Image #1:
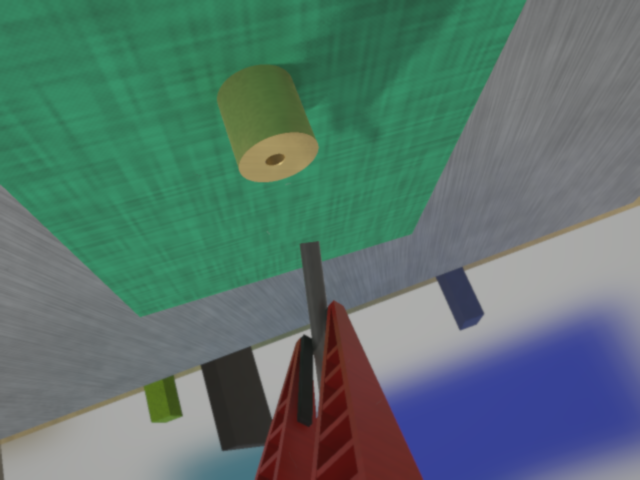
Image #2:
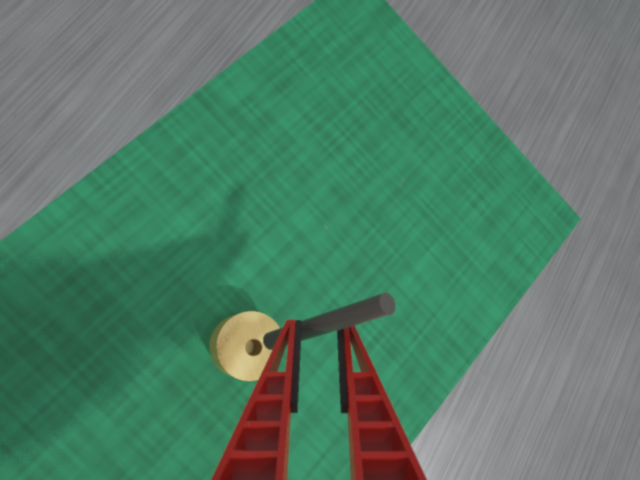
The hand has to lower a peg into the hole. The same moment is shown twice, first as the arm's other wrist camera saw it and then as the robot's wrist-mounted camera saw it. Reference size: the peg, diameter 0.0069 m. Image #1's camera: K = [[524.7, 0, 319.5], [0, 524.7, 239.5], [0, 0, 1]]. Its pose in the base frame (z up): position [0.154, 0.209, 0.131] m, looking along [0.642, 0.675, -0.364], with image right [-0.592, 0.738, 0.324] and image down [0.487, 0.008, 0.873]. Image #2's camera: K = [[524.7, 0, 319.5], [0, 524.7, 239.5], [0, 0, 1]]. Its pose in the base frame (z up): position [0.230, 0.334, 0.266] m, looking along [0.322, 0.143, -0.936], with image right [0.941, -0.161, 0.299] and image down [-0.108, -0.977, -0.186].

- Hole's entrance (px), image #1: (275, 160)
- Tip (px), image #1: (309, 242)
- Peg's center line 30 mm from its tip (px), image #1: (320, 328)
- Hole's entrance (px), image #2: (253, 347)
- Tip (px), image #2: (270, 341)
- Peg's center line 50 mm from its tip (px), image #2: (360, 312)
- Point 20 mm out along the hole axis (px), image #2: (262, 347)
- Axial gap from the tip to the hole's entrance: 33.7 mm
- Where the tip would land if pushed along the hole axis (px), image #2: (254, 341)
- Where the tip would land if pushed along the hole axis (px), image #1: (280, 161)
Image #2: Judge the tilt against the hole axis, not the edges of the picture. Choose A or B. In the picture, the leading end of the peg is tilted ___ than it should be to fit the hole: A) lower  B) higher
A
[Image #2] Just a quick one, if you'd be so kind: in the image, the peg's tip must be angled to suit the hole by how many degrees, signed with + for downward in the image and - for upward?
-10°
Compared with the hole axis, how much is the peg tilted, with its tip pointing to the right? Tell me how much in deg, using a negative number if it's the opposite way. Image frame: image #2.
-23
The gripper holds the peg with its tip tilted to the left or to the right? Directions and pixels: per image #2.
The tip is tilted to the left.
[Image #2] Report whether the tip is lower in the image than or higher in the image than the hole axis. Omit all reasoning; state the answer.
Higher
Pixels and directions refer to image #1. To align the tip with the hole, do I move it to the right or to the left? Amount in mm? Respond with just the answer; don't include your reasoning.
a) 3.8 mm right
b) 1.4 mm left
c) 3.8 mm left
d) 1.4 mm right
b
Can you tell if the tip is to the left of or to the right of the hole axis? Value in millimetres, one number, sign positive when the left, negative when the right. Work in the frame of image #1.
-1.4
